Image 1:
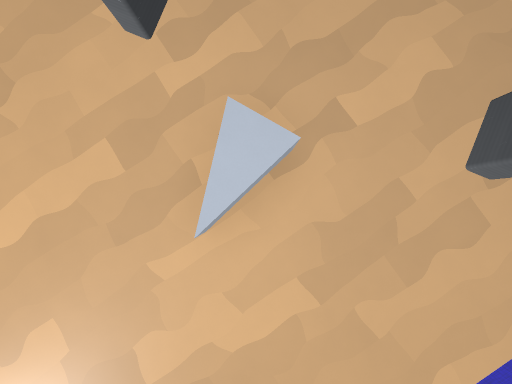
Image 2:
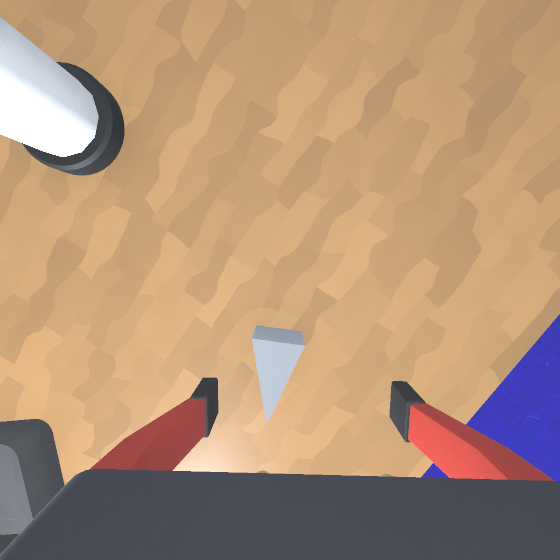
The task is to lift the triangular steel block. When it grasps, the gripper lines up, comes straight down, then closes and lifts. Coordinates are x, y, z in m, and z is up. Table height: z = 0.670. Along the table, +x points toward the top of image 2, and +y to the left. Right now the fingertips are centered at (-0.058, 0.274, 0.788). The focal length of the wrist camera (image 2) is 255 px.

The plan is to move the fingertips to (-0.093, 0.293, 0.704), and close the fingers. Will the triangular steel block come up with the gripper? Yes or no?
Yes

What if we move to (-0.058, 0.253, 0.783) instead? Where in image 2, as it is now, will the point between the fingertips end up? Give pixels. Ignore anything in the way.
(338, 393)

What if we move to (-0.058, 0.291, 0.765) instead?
(276, 377)

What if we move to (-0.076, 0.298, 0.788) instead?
(261, 425)

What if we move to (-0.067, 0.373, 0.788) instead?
(134, 410)

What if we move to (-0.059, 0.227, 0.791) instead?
(388, 402)

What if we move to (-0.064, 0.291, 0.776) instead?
(274, 395)

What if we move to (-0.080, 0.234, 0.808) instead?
(387, 464)
